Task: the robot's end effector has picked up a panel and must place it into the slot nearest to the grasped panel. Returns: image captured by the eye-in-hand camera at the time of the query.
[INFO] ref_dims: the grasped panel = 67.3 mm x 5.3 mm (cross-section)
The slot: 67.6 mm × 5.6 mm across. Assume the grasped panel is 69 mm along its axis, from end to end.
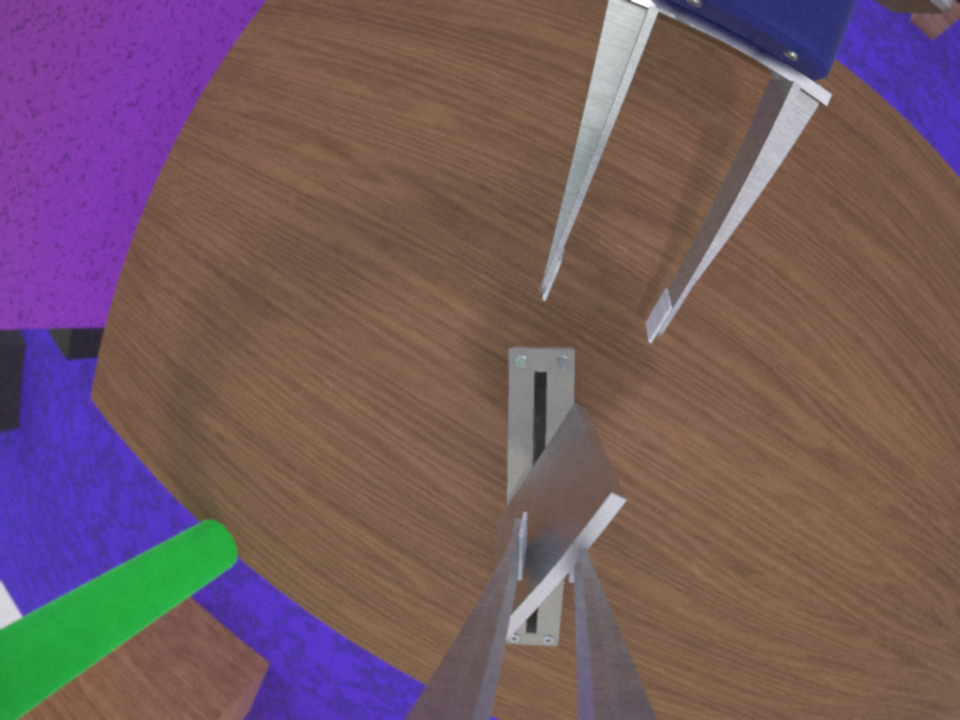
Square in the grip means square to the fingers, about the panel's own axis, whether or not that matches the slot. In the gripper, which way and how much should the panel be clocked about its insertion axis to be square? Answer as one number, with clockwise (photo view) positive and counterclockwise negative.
-30°
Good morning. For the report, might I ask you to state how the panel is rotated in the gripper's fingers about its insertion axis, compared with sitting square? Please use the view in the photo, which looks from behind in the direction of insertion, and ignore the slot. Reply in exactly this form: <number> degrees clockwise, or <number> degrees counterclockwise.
30 degrees clockwise
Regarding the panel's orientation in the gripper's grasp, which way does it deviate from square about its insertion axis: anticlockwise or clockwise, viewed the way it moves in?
Clockwise
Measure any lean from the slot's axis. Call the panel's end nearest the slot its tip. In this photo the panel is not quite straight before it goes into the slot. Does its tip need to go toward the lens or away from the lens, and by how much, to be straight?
Away from the lens, 11°
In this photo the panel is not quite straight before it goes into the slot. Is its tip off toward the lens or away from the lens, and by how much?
Toward the lens, 11°
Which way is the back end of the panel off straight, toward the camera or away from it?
Away from the camera, by 11°.
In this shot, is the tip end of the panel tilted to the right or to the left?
It's tilted to the left.
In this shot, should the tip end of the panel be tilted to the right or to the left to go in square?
It should be tilted to the right.
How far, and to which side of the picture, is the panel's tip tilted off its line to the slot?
7° to the left
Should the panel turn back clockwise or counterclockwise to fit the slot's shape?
counterclockwise
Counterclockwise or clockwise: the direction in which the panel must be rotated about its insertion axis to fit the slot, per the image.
counterclockwise
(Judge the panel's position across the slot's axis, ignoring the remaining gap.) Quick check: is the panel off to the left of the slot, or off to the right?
It's off to the right.
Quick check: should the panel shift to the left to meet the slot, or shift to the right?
It should shift to the left.
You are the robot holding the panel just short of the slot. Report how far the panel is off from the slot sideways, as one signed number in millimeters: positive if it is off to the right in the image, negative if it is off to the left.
+1.0 mm
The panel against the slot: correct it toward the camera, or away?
toward the camera
